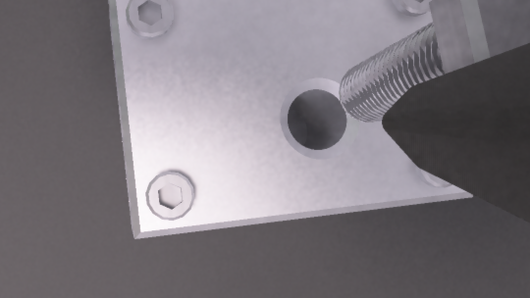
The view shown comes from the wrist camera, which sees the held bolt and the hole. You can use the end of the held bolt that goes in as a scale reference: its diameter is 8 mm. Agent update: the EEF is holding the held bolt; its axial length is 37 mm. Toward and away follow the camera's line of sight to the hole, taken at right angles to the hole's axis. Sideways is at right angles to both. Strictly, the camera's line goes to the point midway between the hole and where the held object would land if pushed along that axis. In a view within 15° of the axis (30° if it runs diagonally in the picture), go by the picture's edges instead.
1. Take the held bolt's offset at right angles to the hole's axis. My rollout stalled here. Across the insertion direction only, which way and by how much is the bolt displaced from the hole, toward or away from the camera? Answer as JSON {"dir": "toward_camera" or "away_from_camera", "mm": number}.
{"dir": "away_from_camera", "mm": 3.4}
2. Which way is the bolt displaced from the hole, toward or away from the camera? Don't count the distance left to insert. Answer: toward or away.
away
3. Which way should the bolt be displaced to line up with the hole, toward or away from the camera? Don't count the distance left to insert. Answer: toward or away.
toward
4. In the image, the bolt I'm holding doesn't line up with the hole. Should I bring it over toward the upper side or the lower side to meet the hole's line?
lower
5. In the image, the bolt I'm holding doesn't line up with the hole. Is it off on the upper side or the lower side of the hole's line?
upper
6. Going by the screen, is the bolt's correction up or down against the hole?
The correction is down on the screen.
